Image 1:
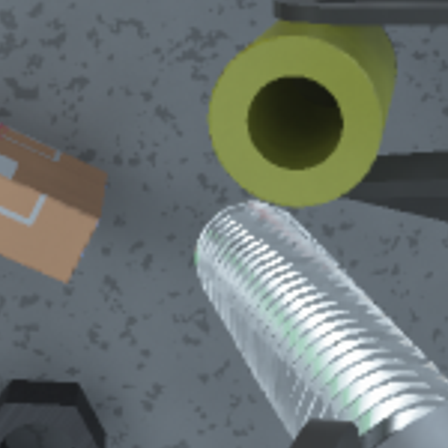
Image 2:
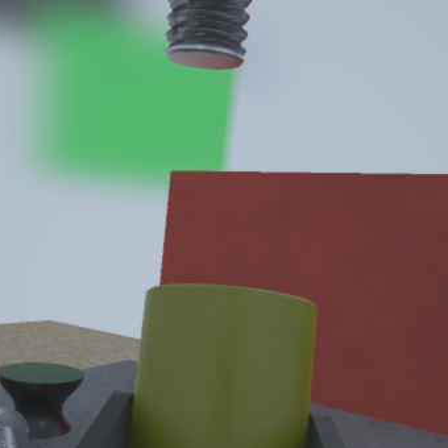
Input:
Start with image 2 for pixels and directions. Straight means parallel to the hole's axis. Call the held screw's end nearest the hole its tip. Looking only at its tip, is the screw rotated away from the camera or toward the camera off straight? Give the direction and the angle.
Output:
Away from the camera, 21°
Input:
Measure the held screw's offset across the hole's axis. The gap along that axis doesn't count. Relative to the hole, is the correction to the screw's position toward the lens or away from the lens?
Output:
Toward the lens
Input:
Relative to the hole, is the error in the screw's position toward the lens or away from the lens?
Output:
Away from the lens
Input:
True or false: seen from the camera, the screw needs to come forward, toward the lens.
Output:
True
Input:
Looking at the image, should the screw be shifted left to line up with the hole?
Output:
No
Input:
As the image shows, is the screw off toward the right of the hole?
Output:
No
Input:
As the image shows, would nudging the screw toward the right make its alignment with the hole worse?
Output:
No
